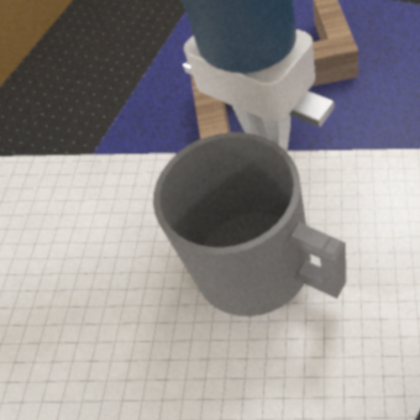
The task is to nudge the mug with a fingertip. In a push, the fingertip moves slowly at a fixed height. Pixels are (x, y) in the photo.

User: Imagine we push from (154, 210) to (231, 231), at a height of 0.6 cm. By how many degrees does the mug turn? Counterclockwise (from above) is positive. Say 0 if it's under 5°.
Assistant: -8
